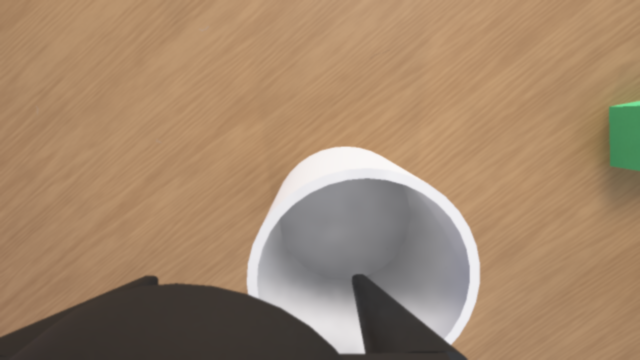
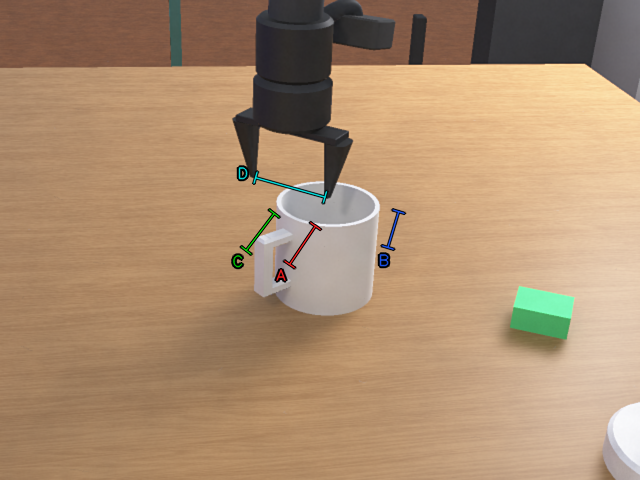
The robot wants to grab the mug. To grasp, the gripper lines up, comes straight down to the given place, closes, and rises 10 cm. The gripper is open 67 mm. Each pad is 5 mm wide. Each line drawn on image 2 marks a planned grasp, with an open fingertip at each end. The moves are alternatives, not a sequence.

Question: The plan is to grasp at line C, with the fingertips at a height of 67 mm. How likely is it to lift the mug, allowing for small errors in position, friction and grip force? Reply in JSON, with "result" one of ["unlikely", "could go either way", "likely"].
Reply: {"result": "unlikely"}

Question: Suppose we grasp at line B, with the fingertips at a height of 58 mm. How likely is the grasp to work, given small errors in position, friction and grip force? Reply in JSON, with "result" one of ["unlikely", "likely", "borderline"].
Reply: {"result": "unlikely"}

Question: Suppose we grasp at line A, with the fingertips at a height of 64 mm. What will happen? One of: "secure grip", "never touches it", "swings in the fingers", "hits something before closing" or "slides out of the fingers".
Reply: secure grip
